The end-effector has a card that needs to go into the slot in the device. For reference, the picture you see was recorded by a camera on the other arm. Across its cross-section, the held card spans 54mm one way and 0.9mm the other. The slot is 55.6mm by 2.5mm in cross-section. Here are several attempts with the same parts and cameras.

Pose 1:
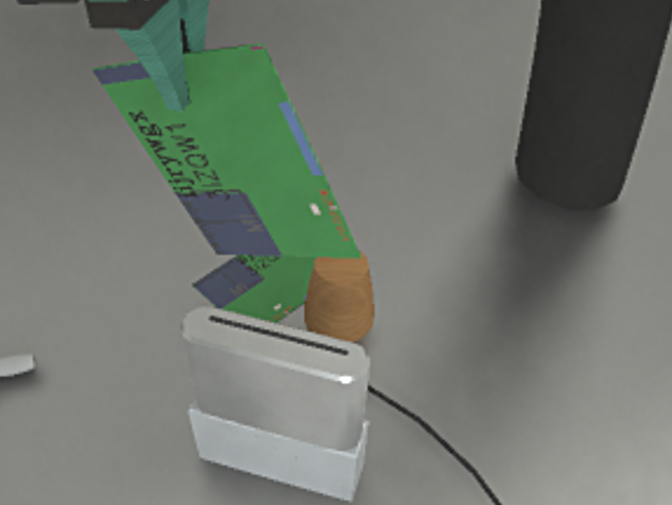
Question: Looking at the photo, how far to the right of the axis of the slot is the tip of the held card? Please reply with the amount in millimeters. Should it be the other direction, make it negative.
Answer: 4.4
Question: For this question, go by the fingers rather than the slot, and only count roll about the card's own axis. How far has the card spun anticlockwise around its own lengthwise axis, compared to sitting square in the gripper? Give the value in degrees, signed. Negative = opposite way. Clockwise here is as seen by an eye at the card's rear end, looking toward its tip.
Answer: -1
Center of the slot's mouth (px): (276, 334)
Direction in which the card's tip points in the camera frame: [0.28, 0.48, 0.83]

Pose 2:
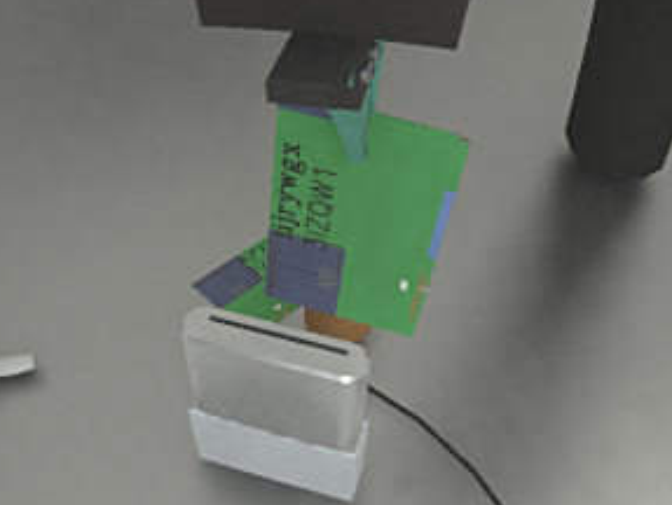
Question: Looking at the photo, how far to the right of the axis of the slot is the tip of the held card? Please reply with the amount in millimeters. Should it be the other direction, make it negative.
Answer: 22.2
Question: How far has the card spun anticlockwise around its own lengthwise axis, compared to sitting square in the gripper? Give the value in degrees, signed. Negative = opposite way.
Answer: -2
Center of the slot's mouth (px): (276, 334)
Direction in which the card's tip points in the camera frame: [-0.13, 0.58, 0.81]

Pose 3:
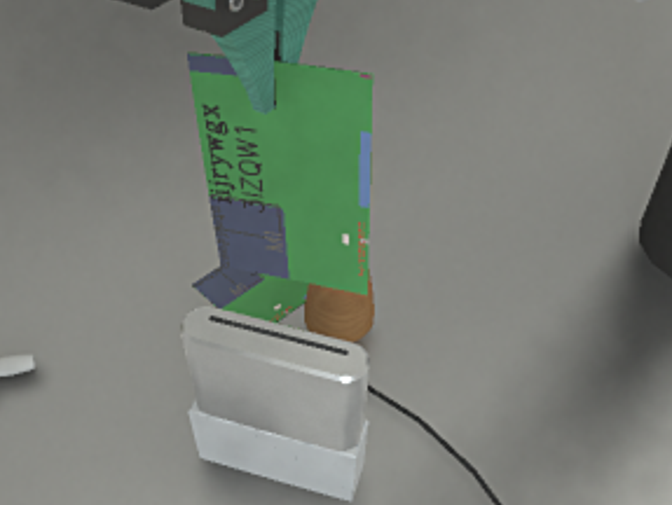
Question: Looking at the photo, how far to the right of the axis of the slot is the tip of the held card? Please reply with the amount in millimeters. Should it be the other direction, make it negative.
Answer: 6.4
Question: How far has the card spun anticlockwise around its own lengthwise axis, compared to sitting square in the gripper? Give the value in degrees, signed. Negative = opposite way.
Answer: 18
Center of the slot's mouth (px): (276, 334)
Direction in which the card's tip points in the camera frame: [-0.01, 0.60, 0.80]

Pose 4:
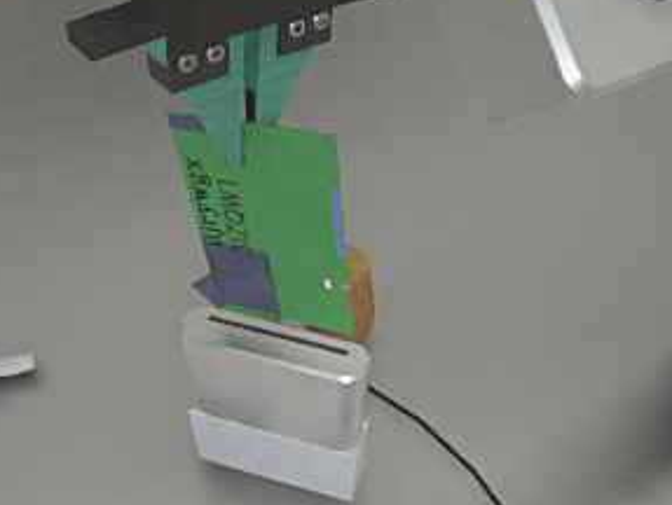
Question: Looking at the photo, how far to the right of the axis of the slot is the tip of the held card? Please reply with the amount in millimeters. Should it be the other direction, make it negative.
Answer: 3.2
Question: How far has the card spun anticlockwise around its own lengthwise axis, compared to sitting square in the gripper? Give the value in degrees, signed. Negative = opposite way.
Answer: 30
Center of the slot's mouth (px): (276, 334)
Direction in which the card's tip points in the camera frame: [0.06, 0.59, 0.81]

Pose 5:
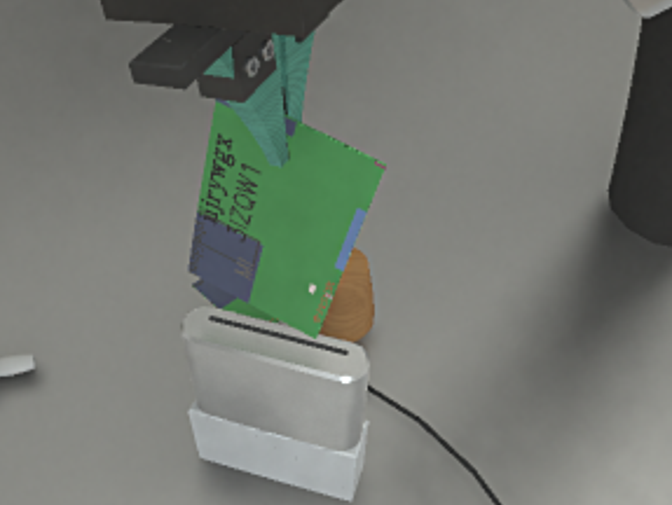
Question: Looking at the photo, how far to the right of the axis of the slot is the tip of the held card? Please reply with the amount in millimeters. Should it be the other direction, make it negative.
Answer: -8.6
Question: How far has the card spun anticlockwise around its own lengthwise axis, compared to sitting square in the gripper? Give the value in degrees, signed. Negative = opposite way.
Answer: -1
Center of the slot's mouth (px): (276, 334)
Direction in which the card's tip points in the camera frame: [-0.26, 0.52, 0.81]

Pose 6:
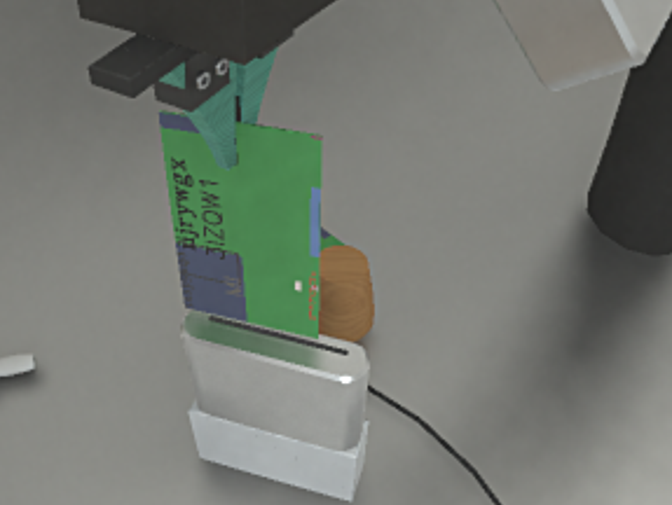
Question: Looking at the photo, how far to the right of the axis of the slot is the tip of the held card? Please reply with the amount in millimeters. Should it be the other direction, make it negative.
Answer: -9.7
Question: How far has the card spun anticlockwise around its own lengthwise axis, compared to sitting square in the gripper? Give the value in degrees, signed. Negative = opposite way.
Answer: 14
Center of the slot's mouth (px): (276, 334)
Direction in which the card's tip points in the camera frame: [-0.05, 0.66, 0.75]

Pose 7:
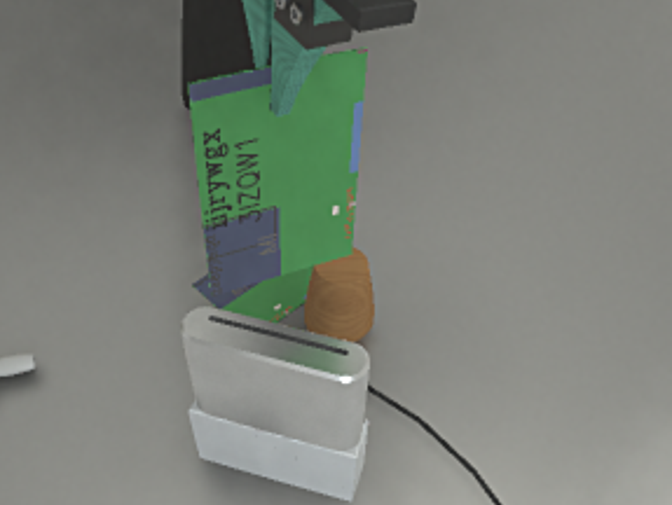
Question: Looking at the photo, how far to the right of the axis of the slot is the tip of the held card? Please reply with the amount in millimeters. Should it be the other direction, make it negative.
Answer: 3.2
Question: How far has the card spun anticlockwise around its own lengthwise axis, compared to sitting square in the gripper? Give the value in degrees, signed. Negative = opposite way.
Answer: -6
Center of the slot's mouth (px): (276, 334)
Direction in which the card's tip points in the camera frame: [-0.06, 0.60, 0.80]

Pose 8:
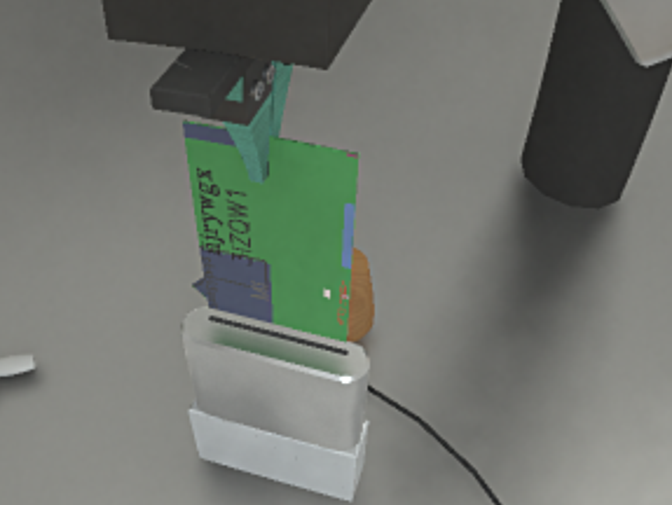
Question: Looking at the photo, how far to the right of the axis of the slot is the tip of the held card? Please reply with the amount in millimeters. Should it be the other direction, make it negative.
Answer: 0.0
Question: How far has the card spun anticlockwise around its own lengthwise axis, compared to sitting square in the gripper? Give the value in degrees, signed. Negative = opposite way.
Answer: 0
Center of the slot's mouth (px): (276, 334)
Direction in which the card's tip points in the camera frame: [-0.05, 0.57, 0.82]
